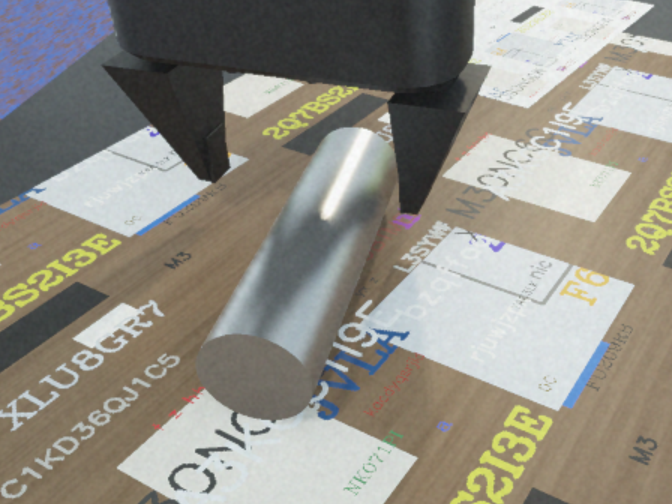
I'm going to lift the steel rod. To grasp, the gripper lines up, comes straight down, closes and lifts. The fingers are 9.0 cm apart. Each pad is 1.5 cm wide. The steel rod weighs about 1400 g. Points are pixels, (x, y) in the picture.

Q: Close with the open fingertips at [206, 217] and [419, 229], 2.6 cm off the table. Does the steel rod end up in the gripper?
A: No.
